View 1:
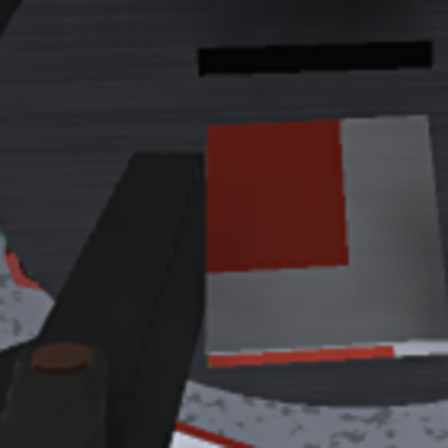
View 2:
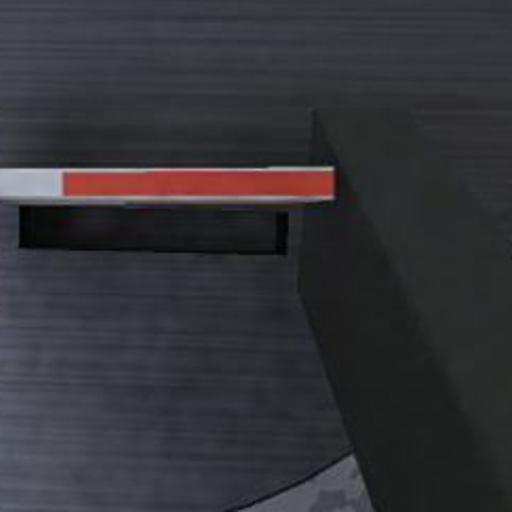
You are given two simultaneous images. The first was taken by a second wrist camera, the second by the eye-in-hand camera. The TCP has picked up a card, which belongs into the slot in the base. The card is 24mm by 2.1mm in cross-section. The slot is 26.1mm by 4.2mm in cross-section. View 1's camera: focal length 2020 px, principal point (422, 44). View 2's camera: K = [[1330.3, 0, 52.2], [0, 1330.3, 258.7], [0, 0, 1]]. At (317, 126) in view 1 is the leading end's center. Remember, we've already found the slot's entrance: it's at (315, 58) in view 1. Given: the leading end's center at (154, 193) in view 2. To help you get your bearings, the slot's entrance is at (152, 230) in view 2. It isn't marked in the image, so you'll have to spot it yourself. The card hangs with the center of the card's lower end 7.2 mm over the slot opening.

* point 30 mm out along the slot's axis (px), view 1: (326, 260)
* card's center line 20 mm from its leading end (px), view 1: (324, 262)
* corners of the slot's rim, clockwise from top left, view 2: (19, 205), (288, 211), (287, 255), (18, 248)
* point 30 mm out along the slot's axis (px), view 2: (153, 233)
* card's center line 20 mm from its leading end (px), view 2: (154, 187)
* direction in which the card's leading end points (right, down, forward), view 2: [0.07, -0.03, 1.00]
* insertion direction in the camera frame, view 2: [0.07, -0.03, 1.00]
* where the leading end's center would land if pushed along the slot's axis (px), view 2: (154, 194)
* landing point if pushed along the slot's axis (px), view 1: (315, 81)
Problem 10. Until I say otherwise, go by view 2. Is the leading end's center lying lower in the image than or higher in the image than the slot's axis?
higher
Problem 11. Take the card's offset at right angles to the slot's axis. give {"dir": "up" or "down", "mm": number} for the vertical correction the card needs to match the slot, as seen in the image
{"dir": "down", "mm": 3.5}
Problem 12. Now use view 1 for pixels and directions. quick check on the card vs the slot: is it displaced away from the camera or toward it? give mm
away from the camera, 3.5 mm
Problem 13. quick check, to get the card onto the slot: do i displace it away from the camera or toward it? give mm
toward the camera, 3.5 mm
